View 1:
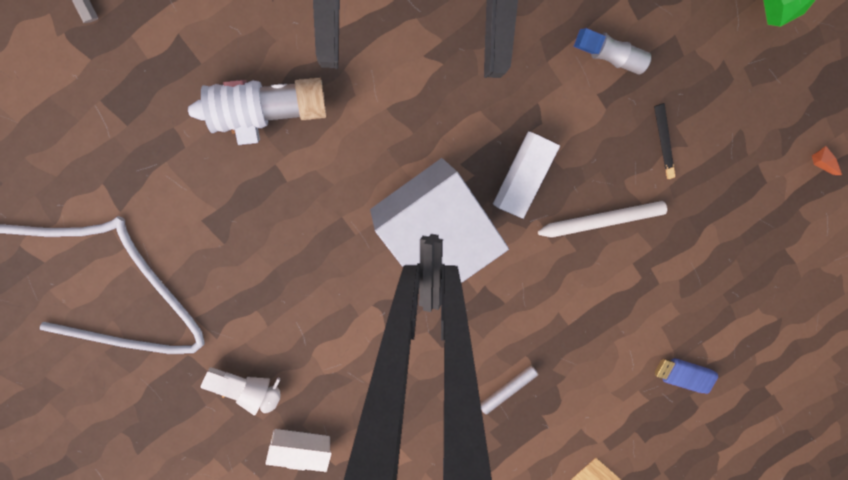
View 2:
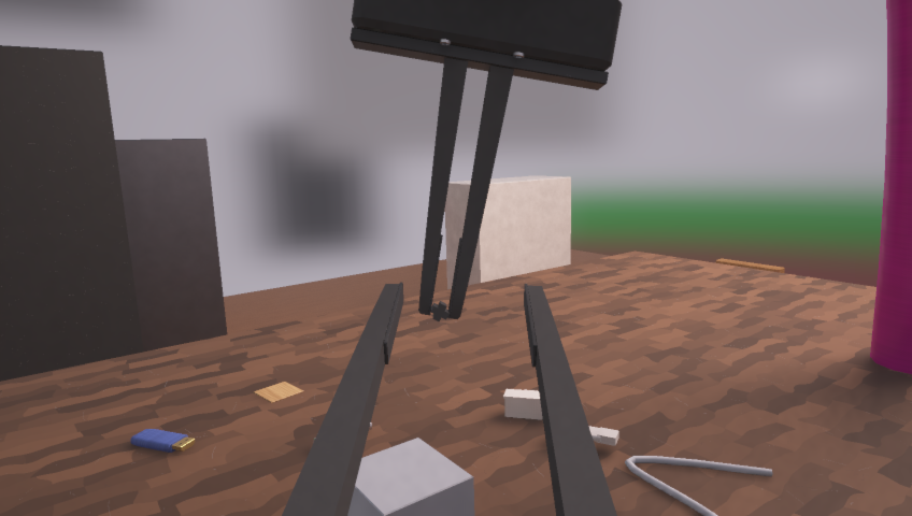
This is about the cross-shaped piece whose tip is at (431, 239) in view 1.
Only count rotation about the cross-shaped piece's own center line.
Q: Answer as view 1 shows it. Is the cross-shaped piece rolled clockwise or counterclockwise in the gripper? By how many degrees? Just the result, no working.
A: clockwise, 18°
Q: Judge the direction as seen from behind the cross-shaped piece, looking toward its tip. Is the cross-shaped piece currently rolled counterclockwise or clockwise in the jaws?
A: counterclockwise
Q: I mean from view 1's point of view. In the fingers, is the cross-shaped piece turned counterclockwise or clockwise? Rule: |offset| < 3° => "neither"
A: clockwise
